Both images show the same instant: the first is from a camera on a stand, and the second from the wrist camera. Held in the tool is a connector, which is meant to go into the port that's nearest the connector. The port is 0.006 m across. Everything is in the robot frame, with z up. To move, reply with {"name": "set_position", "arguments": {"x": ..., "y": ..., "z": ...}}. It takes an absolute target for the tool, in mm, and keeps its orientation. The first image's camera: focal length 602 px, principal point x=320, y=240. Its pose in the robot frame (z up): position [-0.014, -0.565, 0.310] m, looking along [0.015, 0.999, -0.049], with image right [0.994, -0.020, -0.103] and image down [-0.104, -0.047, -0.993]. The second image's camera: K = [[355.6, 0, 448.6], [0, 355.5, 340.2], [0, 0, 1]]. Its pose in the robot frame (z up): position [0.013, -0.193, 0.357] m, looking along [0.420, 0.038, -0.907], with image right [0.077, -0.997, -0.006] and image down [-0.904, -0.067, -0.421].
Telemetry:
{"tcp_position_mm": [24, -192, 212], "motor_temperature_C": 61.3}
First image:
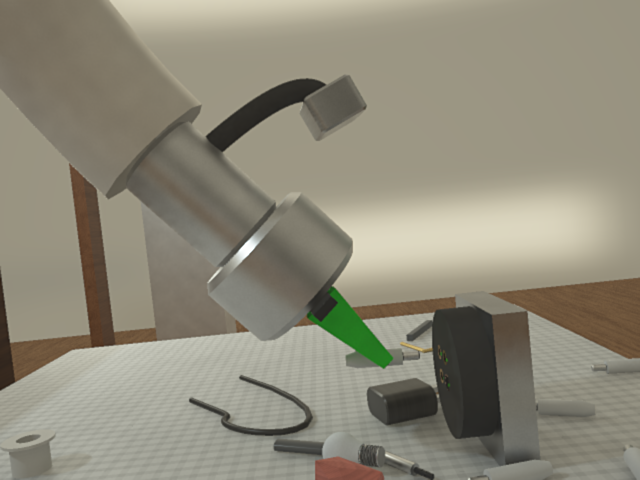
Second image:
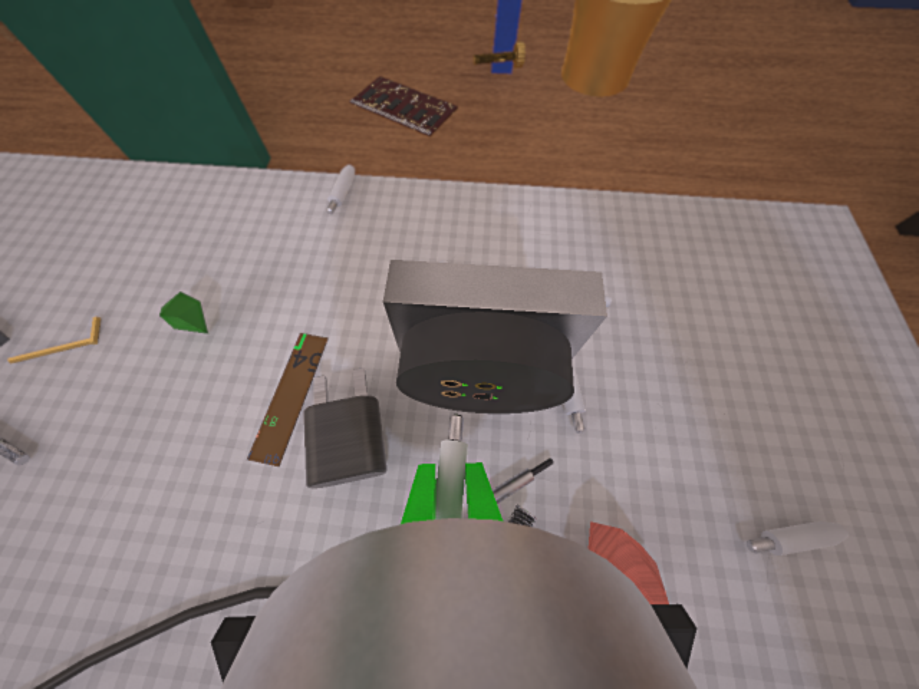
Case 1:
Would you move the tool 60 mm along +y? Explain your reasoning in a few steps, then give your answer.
Now at [24, -192, 212]
Move by [0, 60, 0]
x: 24 + 0 = 24
y: -192 + 60 = -132
z: 212 + 0 = 212
=> {"name": "set_position", "arguments": {"x": 24, "y": -132, "z": 212}}
